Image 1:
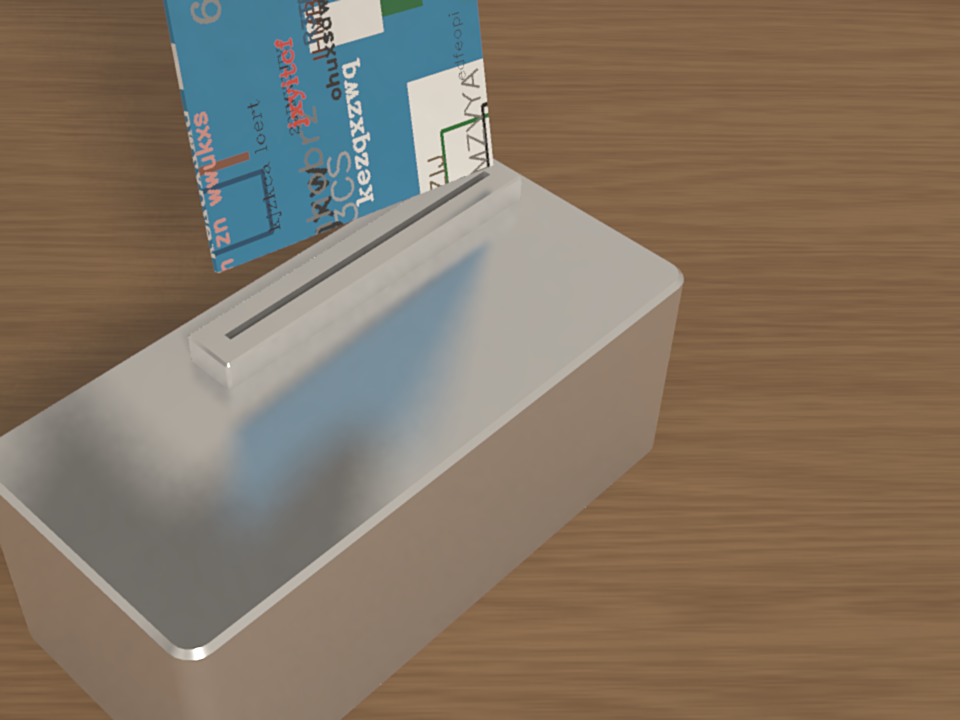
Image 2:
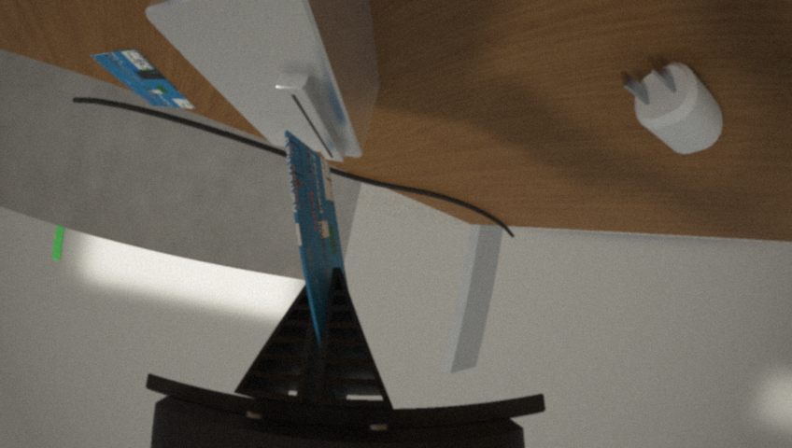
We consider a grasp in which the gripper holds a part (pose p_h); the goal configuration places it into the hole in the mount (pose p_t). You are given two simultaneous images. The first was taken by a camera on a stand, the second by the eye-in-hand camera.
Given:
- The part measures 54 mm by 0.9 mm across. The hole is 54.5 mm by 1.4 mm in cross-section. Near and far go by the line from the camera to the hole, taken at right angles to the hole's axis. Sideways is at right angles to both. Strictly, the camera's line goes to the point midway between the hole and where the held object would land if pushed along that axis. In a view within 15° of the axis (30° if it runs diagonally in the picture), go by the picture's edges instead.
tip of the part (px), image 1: (364, 215)
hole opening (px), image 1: (366, 249)
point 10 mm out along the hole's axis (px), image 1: (364, 197)
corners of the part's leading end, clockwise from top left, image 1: (222, 269), (483, 167), (487, 168), (226, 270)
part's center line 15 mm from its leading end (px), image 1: (351, 116)
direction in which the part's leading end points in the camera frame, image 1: [0.10, 0.90, 0.41]
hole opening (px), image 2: (316, 133)
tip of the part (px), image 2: (311, 149)
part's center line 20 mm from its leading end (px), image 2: (318, 205)
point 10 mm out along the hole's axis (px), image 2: (309, 158)
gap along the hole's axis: 6.8 mm
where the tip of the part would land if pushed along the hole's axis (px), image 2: (316, 132)
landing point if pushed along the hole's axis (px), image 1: (365, 249)
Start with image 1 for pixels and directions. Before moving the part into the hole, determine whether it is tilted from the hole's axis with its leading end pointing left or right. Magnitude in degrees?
6° right
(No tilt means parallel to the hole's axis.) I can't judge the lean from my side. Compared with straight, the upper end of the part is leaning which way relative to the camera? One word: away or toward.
away
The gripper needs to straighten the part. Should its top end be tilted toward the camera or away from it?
toward
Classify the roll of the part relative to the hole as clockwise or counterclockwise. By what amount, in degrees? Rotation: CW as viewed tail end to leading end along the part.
1° clockwise
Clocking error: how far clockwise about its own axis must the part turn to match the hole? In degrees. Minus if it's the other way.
-1
